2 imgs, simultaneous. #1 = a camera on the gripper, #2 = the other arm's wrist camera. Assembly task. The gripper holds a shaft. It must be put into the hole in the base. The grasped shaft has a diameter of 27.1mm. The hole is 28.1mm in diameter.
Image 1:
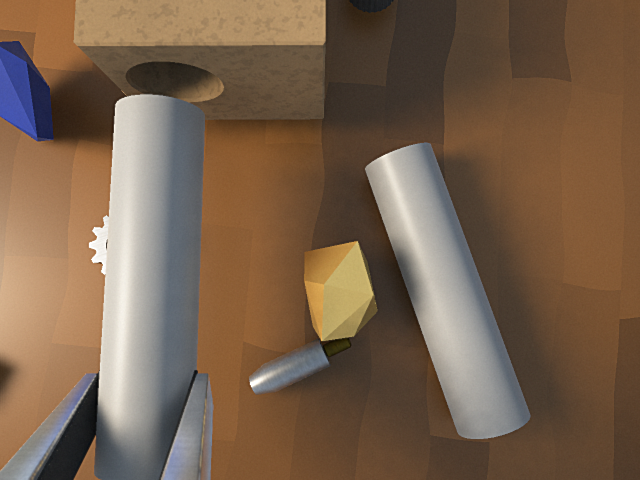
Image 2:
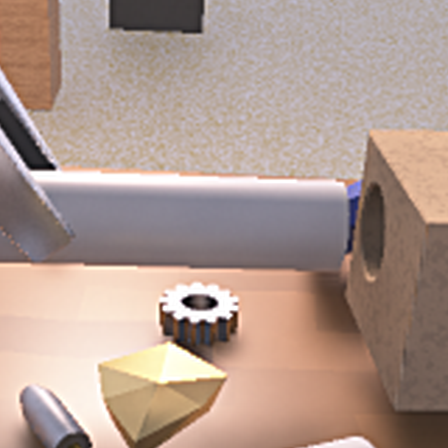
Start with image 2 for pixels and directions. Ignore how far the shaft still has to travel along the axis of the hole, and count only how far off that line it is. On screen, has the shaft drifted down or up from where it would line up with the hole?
Up
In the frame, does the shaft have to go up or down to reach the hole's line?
It has to go down in the frame.
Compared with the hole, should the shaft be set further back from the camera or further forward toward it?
Further forward
